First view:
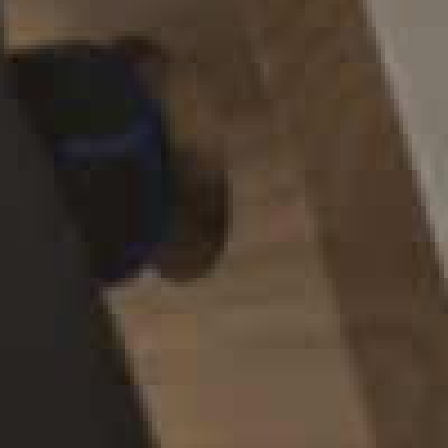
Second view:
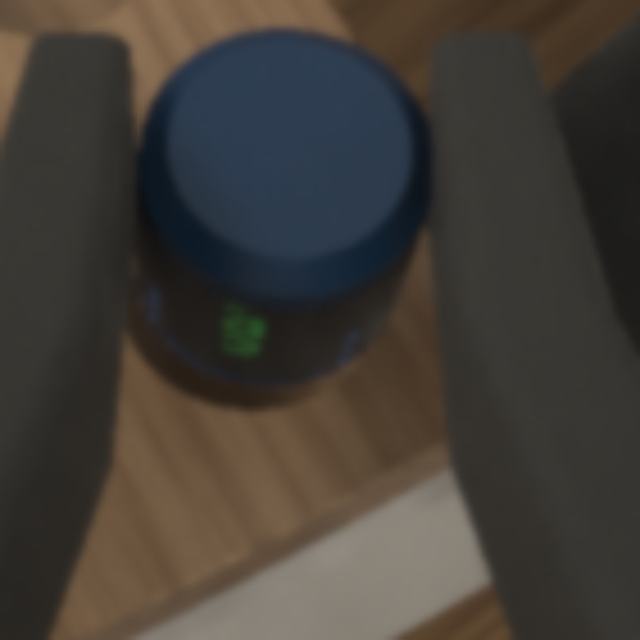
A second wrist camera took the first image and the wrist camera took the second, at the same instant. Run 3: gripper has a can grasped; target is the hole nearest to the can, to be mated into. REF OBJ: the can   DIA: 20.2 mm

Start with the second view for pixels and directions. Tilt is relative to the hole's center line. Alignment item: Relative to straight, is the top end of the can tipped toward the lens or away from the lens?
The top end is tipped 2.0° away from the lens.
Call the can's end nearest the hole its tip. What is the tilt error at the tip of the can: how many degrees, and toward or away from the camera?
2.0° toward the camera
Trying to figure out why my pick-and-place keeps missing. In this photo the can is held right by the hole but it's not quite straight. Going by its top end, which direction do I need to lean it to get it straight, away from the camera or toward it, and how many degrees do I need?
Toward the camera, 2.0°
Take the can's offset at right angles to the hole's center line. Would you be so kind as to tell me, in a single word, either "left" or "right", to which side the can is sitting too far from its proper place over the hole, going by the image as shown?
right
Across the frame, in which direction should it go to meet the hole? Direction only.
left
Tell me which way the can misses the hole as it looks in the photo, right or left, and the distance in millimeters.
Right, 1.2 millimeters
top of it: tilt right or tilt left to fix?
left
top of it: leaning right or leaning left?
right
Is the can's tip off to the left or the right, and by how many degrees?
The left, 4.3°
